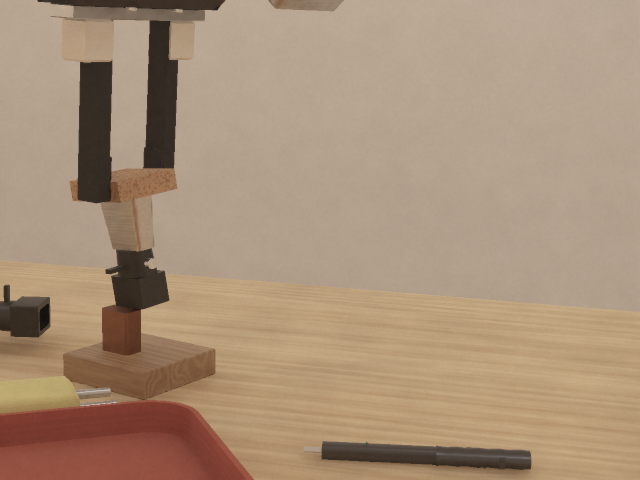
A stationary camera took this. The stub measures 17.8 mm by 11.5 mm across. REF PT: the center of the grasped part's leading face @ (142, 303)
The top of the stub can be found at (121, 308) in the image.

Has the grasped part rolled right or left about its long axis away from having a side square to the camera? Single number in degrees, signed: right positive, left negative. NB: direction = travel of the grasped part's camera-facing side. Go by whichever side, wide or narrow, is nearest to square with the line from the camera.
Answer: 34
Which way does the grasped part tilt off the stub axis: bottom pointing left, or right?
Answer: right
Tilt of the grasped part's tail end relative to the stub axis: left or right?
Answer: left
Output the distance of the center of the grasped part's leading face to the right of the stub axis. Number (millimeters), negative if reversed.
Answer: 10.5
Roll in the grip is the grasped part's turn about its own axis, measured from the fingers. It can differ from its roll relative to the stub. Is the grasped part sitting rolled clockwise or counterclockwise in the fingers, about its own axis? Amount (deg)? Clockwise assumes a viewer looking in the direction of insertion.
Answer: clockwise, 15 degrees
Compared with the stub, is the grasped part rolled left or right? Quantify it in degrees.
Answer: left, 11 degrees
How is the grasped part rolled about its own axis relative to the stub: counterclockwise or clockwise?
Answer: clockwise
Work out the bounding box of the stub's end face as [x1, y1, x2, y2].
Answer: [99, 303, 142, 313]
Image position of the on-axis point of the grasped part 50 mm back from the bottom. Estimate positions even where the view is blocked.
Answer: (126, 204)
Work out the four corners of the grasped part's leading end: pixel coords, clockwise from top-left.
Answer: (114, 305), (142, 296), (170, 300), (142, 309)
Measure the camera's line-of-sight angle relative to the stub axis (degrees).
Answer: 76 degrees
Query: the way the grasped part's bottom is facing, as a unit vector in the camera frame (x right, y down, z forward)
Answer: [0.13, 0.97, 0.19]
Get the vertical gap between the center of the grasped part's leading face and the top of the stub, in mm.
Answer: 2.1 mm
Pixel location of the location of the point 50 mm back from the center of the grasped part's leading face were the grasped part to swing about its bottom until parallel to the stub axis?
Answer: (141, 203)
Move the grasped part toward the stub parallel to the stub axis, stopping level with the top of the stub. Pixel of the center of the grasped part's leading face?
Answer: (142, 307)
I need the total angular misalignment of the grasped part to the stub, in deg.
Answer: 9 degrees
